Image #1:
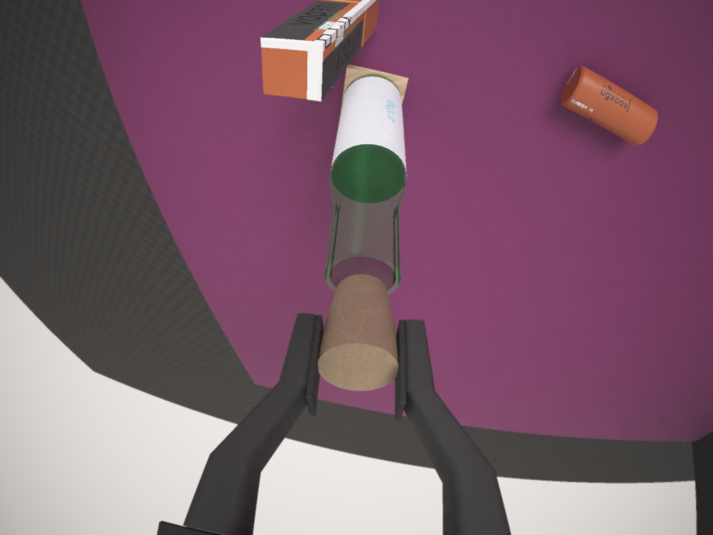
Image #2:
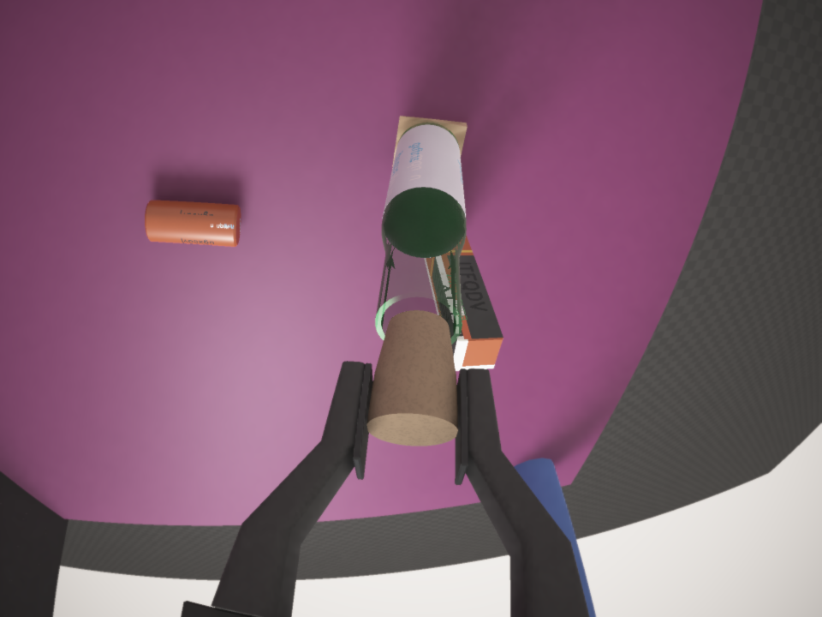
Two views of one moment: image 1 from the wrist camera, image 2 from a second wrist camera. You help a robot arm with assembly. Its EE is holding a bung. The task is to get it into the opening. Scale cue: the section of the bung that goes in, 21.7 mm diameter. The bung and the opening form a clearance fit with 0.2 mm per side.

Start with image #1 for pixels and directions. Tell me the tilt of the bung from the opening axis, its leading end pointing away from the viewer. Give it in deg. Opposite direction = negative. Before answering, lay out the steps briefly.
Leading end at (361, 293)
30 mm back along its center line: (358, 366)
If it were straight, that would be at (356, 376)
The difference has a component of 8.2 px toward the viewer
At about 1.38 px/mm, that's 8.2 / 1.38 = 5.9 mm
Its tail end leans asin(5.9 / 30) = 11° that way, so its leading end points away from the viewer
Answer: 11

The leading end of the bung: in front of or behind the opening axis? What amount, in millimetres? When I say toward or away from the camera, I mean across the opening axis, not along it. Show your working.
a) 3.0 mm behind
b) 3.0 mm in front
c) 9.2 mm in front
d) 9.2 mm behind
Image #1: leading end at (361, 293), opening at (362, 278)
Image #2: leading end at (418, 328), opening at (418, 325)
Let g be the gap along the axis, d the offset away from image #1's camera, and s the offset to the right in image #1
s ≈ 0.0 mm
In image #1 it looks 5.2 mm out along the axis: 0.8 g + 0.61 d = 5.2
In image #2 it looks 0.8 mm out along the axis: 0.7 g - 0.71 d = 0.8
Solving: g = 4.2 mm, d = 3.0 mm
Answer: a

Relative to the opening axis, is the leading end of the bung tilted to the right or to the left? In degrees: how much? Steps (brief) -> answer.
Leading end at (361, 293)
30 mm back along its center line: (358, 366)
If it were straight, that would be at (356, 376)
The difference has a component of 0.5 px to the right
At about 3.46 px/mm, that's 0.5 / 3.46 = 0.1 mm
Its tail end leans asin(0.1 / 30) = 0° that way
Answer: 0°
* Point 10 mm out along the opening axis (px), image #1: (361, 303)
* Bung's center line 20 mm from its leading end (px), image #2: (414, 392)
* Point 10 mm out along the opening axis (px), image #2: (417, 350)
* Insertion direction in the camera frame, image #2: [0.04, -0.69, 0.72]
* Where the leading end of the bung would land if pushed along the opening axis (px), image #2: (419, 317)
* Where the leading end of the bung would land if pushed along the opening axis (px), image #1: (362, 283)
